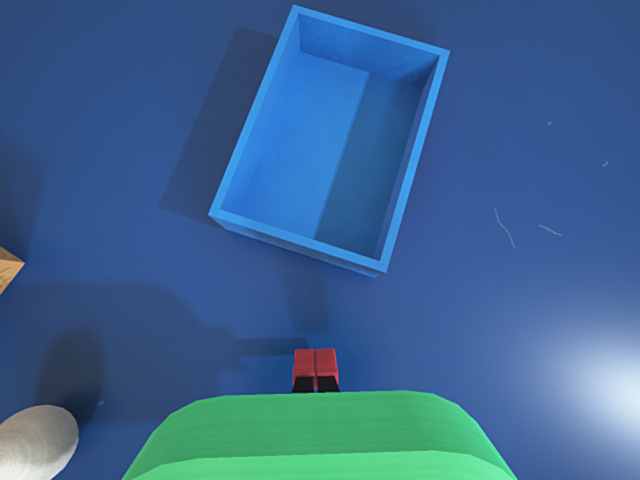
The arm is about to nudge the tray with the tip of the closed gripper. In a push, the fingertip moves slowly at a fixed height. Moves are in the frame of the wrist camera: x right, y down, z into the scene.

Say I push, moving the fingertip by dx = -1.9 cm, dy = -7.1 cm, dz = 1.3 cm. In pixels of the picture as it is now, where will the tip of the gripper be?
(278, 208)

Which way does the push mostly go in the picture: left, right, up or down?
up

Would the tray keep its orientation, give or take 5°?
No

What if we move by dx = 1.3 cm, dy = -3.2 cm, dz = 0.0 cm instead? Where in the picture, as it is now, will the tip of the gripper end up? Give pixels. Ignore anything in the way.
(342, 287)

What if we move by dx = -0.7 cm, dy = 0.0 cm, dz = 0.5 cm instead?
(301, 352)

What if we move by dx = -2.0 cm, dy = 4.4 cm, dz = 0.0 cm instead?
(271, 449)

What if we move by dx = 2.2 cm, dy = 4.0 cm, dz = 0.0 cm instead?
(362, 440)
